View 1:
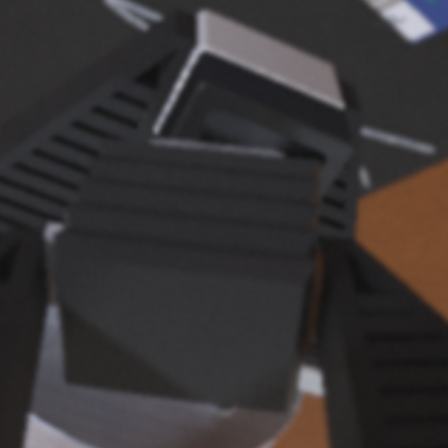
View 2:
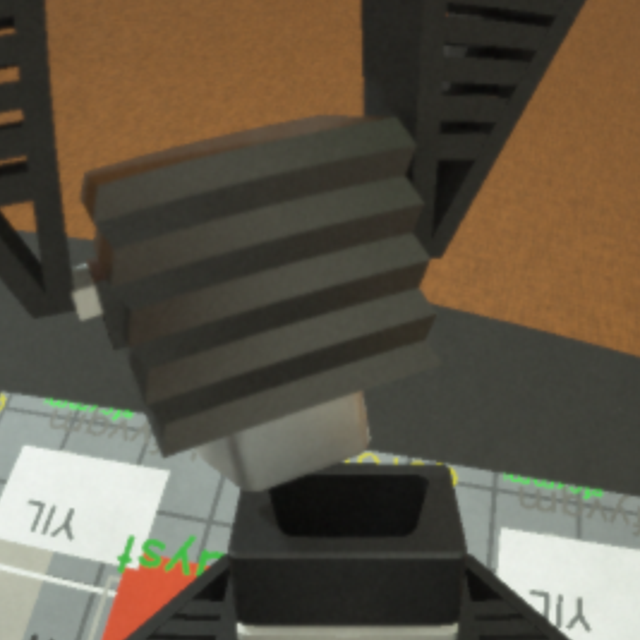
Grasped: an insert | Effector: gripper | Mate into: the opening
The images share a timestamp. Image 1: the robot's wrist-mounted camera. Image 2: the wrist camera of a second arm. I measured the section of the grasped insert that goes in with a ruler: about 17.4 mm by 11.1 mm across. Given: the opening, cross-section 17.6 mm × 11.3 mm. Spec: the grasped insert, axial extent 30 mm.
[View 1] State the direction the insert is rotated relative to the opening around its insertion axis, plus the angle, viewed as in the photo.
counterclockwise, 23°
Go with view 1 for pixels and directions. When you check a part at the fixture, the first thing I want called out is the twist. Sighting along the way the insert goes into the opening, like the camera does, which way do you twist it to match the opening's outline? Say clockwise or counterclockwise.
clockwise
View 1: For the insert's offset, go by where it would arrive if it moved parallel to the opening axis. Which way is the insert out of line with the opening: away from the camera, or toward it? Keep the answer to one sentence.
It is out of line toward the camera.
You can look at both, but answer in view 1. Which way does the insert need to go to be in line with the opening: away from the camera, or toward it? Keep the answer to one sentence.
It needs to go away from the camera.
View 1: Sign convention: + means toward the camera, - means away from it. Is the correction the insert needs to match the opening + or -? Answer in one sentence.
The correction is -.
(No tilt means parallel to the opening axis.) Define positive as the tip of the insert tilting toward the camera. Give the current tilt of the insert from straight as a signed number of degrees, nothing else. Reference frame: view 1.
-4
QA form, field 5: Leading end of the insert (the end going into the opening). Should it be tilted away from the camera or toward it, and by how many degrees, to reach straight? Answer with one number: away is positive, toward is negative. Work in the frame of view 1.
-4°
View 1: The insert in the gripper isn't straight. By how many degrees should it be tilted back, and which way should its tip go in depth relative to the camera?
4°, tip toward the camera
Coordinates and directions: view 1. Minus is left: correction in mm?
5.0 mm
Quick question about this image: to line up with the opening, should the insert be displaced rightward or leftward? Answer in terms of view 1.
It should be displaced rightward.
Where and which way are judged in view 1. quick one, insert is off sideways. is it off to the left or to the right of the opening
to the left
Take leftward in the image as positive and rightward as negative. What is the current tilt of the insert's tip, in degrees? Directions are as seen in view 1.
-8°
